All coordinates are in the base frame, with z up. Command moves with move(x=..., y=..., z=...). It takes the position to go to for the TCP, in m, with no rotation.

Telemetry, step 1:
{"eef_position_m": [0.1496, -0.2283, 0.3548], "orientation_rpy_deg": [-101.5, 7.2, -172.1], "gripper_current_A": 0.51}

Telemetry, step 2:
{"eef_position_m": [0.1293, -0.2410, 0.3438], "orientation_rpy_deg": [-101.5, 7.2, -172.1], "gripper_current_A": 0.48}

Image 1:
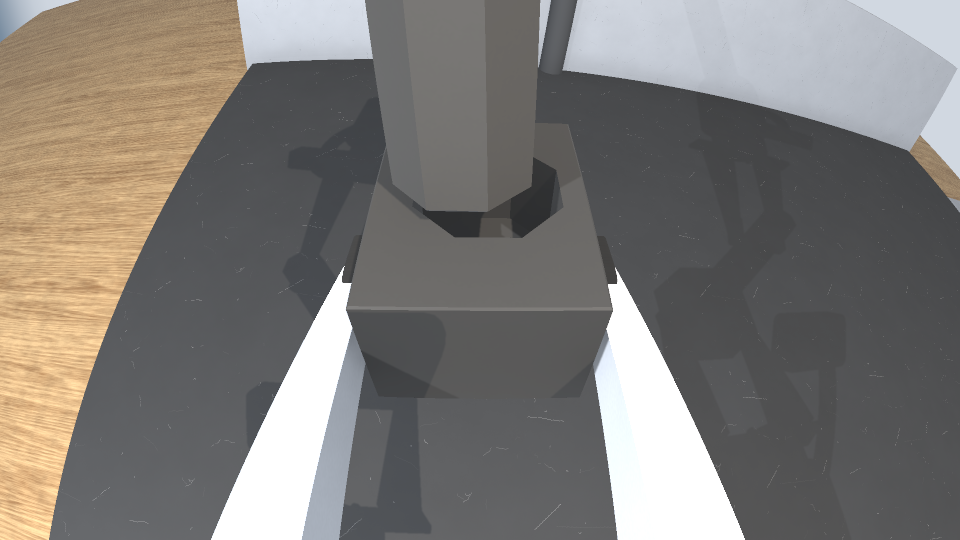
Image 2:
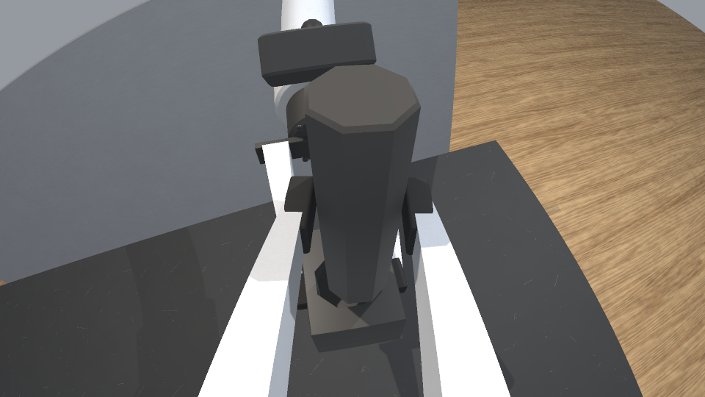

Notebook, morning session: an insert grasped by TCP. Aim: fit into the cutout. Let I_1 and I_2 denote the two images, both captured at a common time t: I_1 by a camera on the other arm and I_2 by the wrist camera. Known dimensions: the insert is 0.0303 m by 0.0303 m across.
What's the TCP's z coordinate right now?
0.3438 m
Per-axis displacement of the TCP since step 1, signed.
[-0.0203, -0.0127, -0.0110]
